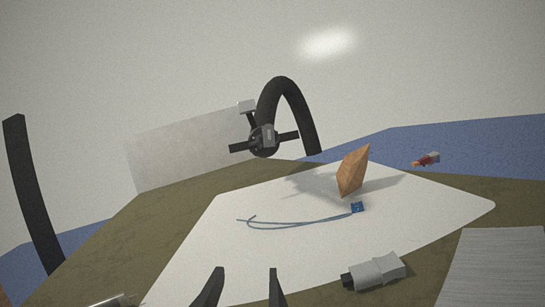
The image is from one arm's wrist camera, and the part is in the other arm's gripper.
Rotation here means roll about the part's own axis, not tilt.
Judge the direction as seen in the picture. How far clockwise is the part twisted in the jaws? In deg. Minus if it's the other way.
7
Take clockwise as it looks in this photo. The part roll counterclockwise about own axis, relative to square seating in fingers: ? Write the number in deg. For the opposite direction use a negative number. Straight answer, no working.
-7
